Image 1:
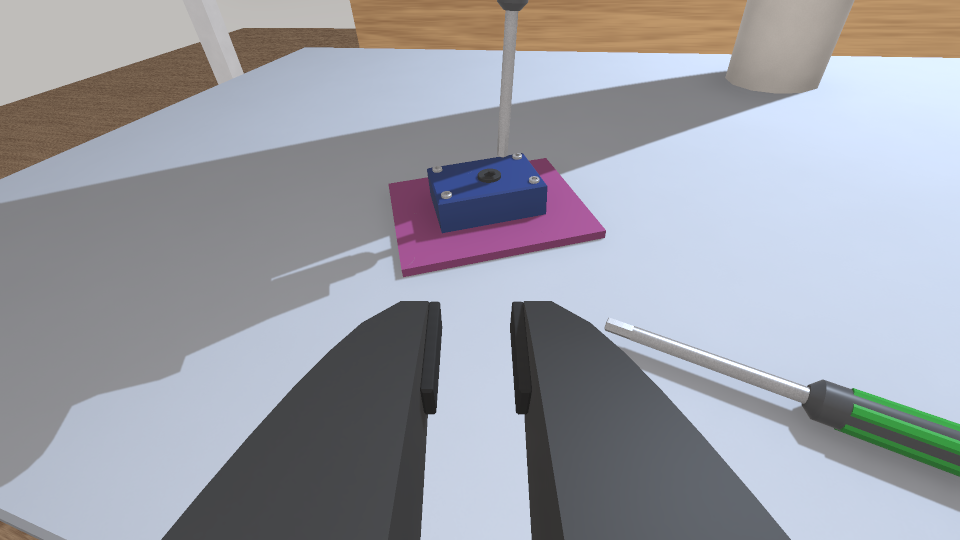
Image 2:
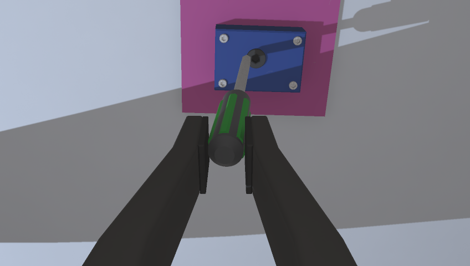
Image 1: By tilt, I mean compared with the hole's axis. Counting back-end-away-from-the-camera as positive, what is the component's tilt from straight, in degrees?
5 degrees

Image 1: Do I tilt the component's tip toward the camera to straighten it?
No.

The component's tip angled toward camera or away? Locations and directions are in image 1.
toward

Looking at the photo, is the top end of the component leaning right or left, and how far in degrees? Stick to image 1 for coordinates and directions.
Right, 5°

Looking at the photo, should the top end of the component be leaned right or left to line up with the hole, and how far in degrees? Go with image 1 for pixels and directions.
Left, 5°

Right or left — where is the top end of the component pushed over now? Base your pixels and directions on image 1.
It is pushed over to the right.

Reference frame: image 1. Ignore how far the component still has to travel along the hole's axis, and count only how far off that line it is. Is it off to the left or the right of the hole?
right

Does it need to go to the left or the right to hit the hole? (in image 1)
left
